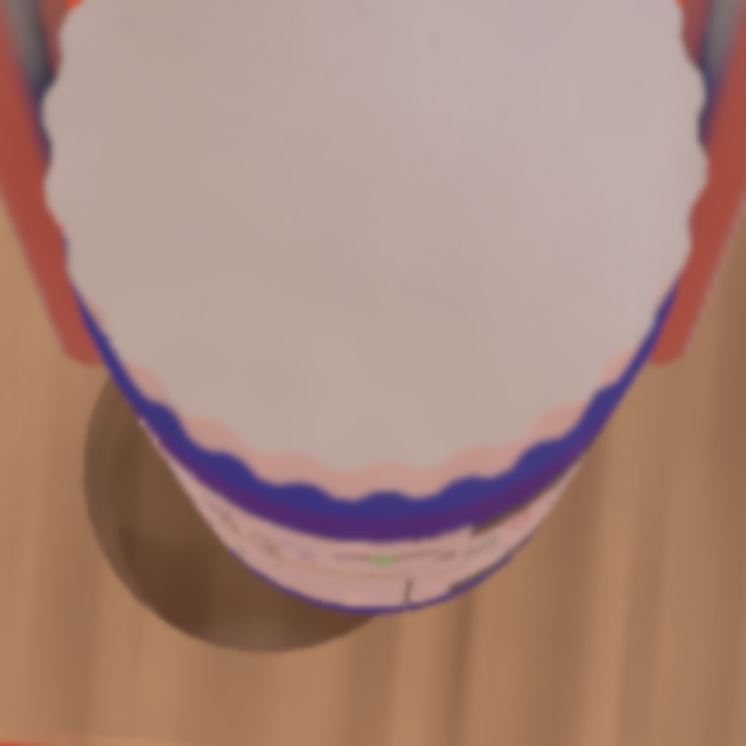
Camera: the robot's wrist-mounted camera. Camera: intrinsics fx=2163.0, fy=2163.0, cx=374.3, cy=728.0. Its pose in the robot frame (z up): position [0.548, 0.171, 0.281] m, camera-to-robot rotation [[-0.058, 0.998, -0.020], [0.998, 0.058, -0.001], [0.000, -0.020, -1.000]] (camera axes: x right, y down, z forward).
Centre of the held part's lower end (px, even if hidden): [374, 422]
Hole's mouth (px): [266, 469]
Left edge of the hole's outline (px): [83, 469]
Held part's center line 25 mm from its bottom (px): [374, 377]
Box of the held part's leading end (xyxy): [201, 249, 548, 595]
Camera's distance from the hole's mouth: 25.0 cm
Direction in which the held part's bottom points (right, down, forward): [0.00, 0.02, 1.00]
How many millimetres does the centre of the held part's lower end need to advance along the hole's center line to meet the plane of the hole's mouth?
Can't tell exactly when looking along the axis: roughly 26 to 52 mm. A side view would help.
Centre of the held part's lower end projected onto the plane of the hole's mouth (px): [374, 463]
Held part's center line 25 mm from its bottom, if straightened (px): [374, 377]
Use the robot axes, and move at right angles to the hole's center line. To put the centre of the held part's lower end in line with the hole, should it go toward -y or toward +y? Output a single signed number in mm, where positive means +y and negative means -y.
-12
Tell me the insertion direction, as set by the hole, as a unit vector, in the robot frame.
[0.00, 0.00, -1.00]
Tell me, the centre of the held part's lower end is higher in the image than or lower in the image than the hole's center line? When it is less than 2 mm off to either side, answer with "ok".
ok
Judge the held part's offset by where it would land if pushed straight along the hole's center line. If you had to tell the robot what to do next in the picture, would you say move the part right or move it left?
I'd say move it left.
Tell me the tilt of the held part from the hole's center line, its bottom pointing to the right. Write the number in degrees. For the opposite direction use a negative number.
0
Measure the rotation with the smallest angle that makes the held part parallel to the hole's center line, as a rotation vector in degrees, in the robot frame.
[0, 0, 0]
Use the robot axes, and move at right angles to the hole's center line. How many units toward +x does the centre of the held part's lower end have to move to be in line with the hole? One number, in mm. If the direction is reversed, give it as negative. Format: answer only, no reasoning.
+1
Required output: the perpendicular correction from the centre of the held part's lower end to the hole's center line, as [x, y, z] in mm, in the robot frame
[1.4, -12.4, 0.0]
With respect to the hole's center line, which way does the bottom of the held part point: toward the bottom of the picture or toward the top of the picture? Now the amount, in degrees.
0 degrees
